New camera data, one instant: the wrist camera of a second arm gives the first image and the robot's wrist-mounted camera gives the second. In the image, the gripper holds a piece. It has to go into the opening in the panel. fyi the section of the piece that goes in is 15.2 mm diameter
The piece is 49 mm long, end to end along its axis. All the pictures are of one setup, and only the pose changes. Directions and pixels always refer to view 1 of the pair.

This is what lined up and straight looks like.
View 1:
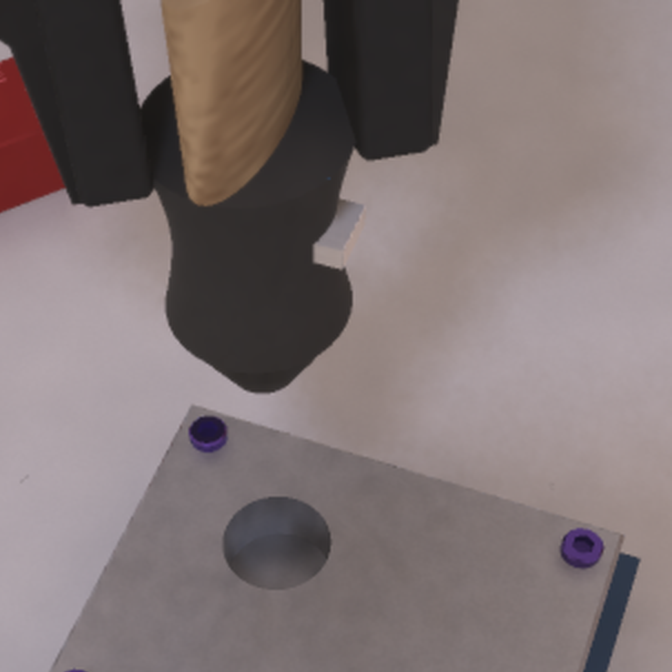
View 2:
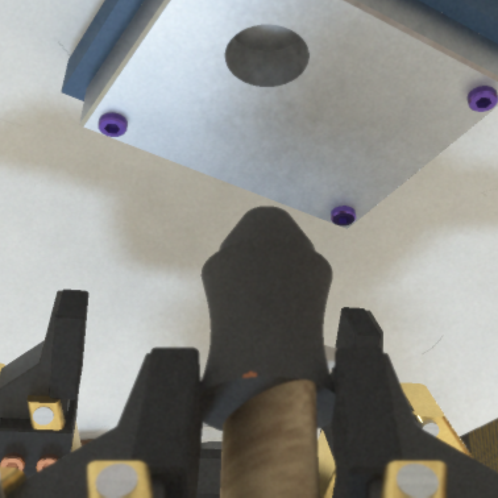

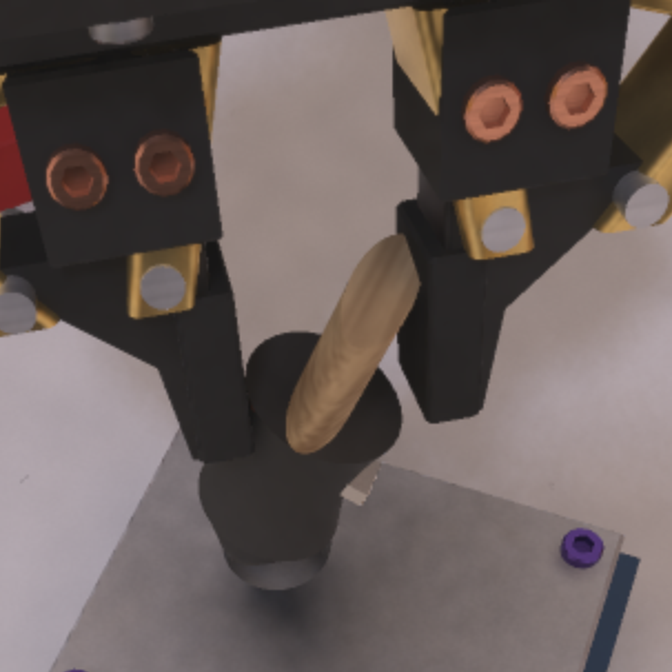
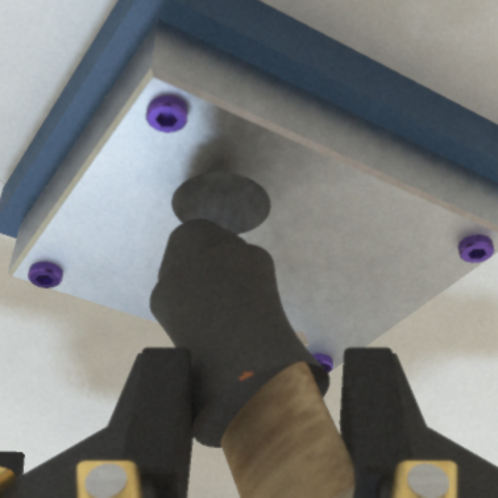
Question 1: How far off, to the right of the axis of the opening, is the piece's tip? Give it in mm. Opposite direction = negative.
-4.4
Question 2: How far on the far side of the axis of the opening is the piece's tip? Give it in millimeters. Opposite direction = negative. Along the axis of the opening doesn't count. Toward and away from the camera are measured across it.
-2.4
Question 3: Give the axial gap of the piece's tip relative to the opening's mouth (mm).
4.7

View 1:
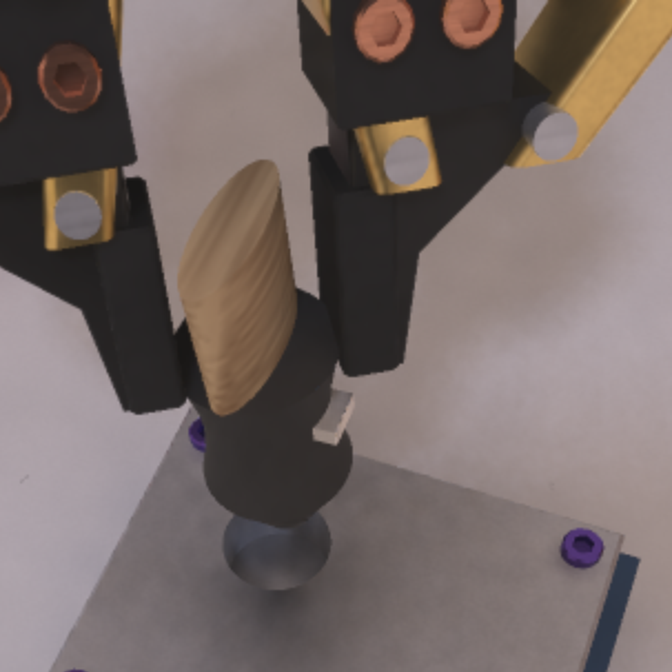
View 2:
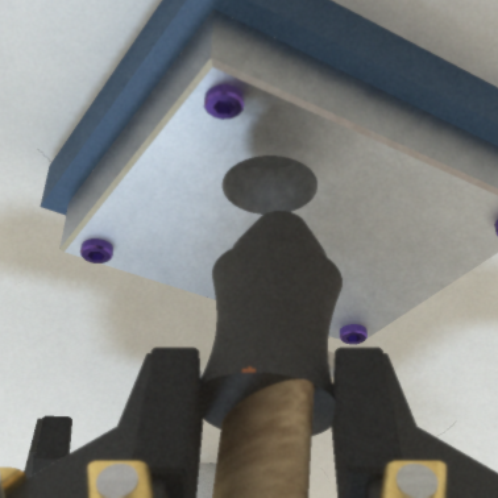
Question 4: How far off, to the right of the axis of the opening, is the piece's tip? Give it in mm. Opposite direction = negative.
1.8
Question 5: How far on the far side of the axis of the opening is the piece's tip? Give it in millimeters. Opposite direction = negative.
0.7
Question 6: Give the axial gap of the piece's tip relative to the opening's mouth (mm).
8.6
